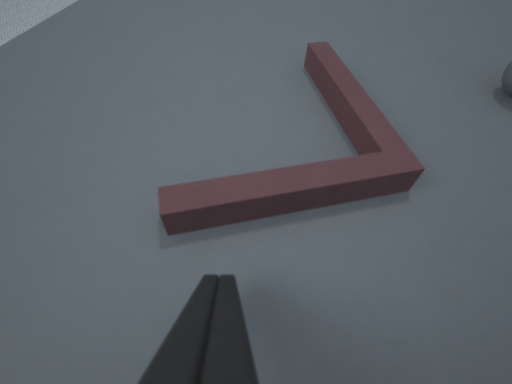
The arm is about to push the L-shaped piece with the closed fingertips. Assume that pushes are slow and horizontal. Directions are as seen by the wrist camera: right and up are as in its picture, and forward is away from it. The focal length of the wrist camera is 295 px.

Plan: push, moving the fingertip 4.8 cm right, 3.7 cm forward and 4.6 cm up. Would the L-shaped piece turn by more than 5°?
No

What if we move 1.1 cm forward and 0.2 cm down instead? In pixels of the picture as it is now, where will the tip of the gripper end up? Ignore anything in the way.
[222, 287]

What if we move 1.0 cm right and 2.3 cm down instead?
[245, 348]

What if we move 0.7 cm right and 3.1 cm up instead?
[236, 212]

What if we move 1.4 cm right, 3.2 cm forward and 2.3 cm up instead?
[255, 224]
